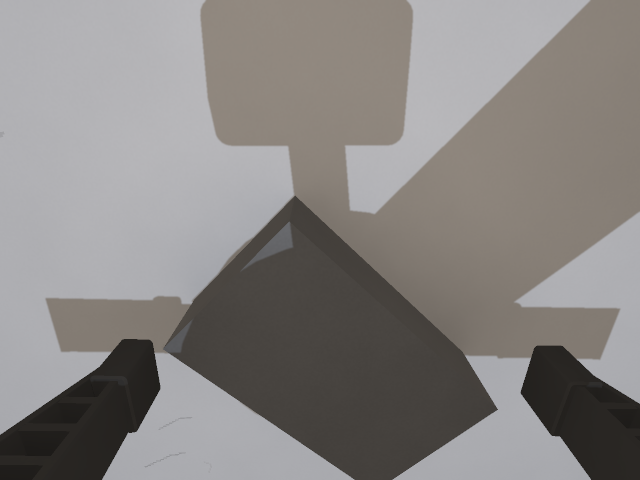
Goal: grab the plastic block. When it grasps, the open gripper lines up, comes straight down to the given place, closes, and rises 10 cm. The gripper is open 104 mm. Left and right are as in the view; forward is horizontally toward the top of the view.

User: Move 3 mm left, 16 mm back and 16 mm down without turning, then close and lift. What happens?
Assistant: It's held firmly, and lifts cleanly.

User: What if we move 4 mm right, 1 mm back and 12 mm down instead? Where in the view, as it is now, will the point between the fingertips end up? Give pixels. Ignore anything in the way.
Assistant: (352, 342)

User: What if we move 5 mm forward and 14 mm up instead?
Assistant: (349, 392)
